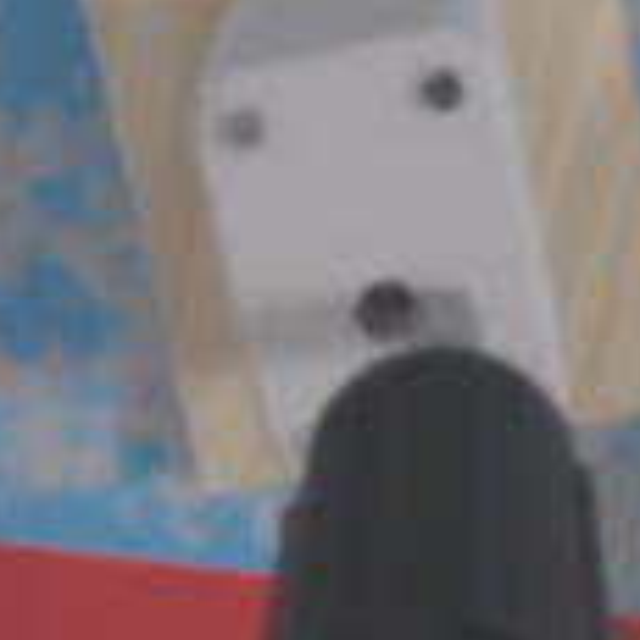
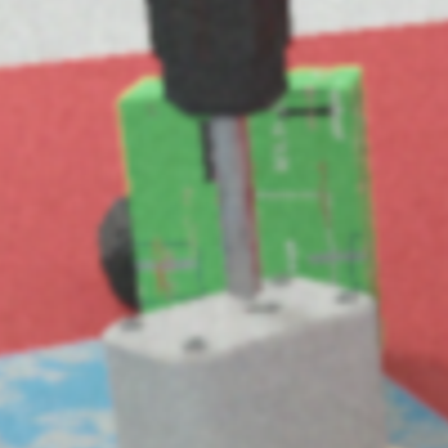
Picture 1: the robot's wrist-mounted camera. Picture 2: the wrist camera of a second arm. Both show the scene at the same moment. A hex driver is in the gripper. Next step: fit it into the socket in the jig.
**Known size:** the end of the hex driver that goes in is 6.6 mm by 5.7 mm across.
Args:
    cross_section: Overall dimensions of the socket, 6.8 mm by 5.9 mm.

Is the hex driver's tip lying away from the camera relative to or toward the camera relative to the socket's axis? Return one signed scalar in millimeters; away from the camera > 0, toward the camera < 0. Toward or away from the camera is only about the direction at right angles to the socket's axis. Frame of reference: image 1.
-0.4
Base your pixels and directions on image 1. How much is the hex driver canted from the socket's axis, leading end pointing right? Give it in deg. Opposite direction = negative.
1
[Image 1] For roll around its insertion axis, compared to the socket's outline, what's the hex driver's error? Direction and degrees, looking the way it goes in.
Clockwise 10°
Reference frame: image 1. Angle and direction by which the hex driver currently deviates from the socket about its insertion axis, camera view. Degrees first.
10° clockwise
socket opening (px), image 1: (387, 313)
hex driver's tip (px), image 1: (446, 315)
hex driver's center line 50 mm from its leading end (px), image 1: (438, 548)
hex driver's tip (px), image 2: (245, 294)
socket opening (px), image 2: (262, 308)
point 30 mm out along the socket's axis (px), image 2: (244, 139)
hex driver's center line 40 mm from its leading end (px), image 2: (224, 69)
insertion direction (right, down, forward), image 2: [0.06, 0.93, 0.36]
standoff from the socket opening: 1.5 mm
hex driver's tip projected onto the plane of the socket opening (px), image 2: (246, 301)
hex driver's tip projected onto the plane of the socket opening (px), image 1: (446, 309)
